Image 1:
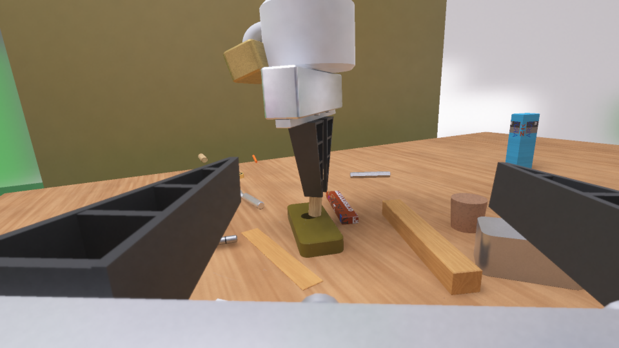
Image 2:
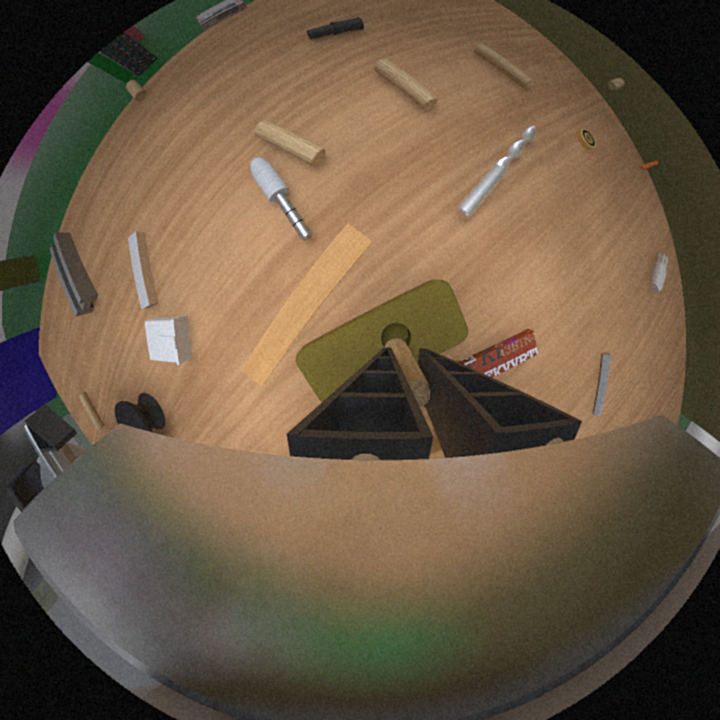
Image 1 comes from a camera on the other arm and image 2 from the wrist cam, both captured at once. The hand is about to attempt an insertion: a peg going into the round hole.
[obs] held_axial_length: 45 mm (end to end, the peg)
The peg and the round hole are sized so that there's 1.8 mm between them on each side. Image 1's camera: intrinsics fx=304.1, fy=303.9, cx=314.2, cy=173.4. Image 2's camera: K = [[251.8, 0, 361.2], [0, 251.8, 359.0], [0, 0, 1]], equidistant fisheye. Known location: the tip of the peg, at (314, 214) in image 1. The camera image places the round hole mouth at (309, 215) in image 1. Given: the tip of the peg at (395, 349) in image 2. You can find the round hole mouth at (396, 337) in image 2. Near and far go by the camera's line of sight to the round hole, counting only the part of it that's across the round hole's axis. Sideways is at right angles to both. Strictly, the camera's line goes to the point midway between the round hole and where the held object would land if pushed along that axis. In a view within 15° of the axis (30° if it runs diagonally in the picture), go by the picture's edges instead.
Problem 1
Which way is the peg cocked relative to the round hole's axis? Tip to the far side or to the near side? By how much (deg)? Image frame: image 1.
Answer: Near side, 1°
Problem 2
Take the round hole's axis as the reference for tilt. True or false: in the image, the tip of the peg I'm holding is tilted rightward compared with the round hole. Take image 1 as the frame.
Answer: False
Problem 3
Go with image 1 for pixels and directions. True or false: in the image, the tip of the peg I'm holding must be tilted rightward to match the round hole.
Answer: True
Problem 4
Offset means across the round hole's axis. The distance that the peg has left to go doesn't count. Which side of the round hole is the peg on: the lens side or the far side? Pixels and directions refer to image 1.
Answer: the lens side
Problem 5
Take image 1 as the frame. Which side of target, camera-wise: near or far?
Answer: Near.
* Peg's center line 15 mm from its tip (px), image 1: (315, 199)
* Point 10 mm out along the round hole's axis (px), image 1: (308, 205)
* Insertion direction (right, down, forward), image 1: [0.03, 0.97, 0.26]
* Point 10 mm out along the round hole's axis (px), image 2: (398, 342)
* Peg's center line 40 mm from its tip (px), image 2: (412, 389)
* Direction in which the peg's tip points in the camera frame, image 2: [-0.03, -0.39, 0.92]
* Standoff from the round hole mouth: 1.4 mm
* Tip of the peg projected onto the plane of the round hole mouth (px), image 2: (395, 348)
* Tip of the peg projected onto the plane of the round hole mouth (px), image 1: (314, 216)
